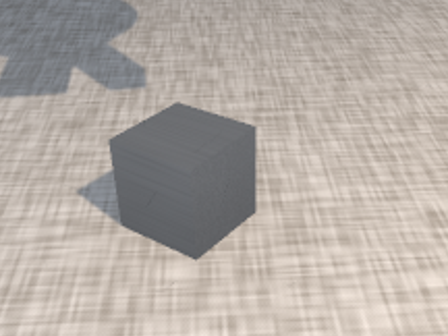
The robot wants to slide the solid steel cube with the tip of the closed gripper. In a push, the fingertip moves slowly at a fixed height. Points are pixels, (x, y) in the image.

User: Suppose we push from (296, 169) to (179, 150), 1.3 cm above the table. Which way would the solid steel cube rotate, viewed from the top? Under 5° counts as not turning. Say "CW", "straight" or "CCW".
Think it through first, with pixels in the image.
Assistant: In the image, it goes mostly left.
The center of mass is at (186, 177). Projected to the push's height, it's at (186, 182).
The push's line passes above the center of mass.
Pushing left, above the center of mass, turns it counterclockwise.
Answer: CCW
